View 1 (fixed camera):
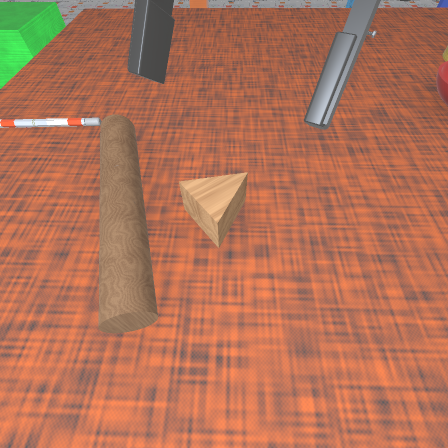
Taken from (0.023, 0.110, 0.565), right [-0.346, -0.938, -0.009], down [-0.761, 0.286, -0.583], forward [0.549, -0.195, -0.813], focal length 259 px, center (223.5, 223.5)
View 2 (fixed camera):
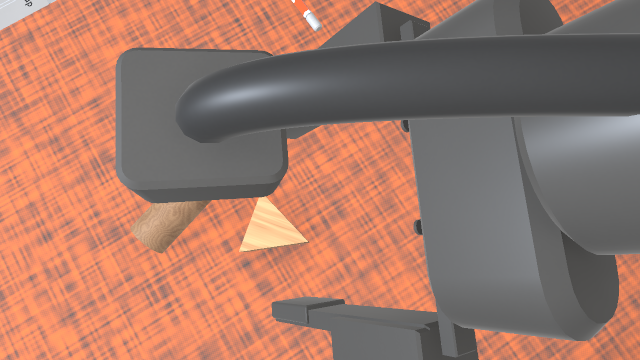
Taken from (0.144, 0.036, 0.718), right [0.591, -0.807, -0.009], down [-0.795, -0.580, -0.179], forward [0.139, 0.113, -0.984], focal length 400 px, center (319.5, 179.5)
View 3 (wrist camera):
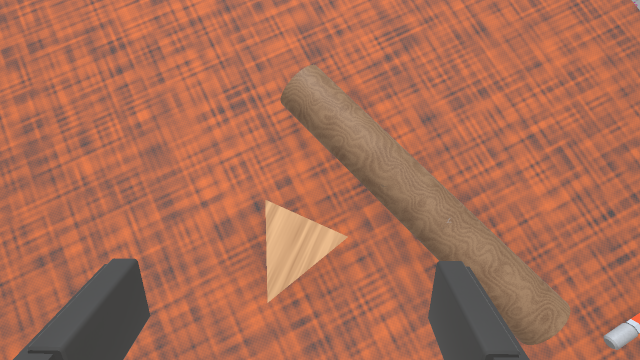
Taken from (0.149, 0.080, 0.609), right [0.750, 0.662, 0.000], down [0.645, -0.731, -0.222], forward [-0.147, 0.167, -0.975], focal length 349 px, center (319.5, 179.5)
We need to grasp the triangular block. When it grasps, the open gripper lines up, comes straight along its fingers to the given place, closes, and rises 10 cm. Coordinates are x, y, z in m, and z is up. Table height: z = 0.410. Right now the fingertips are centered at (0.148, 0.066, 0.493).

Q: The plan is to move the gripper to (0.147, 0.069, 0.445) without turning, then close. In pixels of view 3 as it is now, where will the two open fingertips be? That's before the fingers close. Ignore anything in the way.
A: (201, 274) and (402, 275)

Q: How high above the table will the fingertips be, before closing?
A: 0.035 m

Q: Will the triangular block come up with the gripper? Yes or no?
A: No

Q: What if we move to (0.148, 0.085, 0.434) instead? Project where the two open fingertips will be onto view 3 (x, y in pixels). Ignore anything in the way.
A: (233, 247) and (417, 249)

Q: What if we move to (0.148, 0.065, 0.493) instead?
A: (143, 289) and (430, 292)
